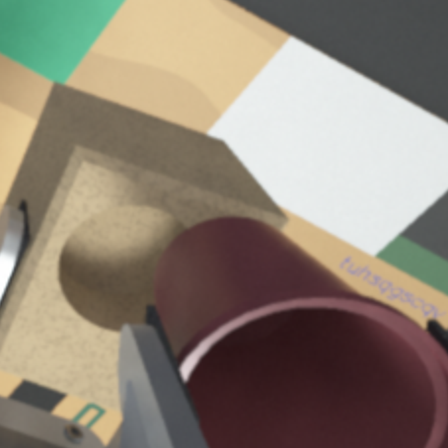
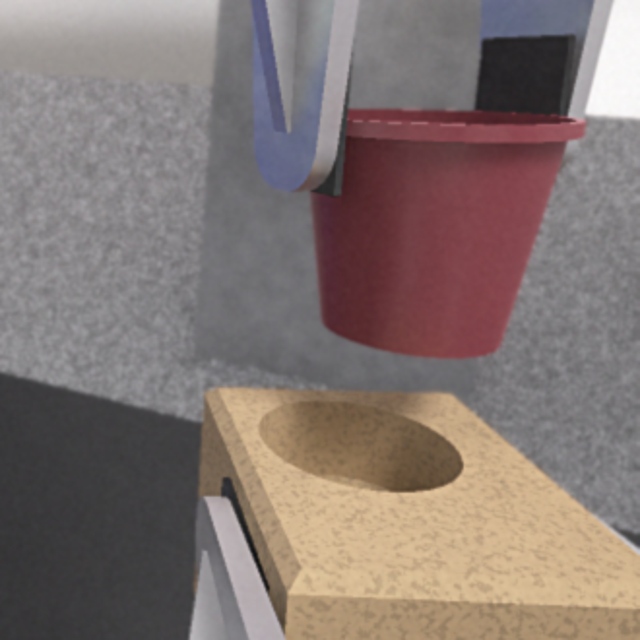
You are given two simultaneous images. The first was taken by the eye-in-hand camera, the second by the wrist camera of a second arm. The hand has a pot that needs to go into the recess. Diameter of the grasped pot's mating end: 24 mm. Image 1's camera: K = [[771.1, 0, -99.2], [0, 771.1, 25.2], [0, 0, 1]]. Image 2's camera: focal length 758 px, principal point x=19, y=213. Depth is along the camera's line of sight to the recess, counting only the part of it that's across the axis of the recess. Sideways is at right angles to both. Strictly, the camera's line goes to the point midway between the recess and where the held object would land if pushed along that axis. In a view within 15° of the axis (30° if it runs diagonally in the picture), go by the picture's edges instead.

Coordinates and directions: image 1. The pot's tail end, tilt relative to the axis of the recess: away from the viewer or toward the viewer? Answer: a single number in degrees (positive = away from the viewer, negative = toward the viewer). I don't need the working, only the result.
0
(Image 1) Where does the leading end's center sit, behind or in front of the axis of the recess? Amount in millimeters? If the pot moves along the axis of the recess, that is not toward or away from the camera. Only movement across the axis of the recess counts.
0 mm
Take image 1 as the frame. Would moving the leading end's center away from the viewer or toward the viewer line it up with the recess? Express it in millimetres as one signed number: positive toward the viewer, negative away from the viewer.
0
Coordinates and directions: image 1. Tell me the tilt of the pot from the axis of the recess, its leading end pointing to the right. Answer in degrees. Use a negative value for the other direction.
0
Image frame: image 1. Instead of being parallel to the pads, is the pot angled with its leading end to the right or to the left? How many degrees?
0 degrees
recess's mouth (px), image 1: x=130, y=270
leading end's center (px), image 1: x=228, y=283
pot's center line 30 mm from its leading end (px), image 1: x=306, y=418
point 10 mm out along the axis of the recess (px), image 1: x=141, y=302
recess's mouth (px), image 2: x=356, y=441
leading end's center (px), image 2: x=406, y=328
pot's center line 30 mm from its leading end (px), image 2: x=427, y=126
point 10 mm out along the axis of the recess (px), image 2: x=362, y=373
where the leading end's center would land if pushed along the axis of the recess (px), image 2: x=398, y=410
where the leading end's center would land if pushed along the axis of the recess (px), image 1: x=205, y=241
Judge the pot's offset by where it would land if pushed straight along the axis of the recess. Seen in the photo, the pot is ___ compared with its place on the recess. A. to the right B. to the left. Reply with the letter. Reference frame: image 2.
A
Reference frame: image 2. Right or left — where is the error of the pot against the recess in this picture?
Right
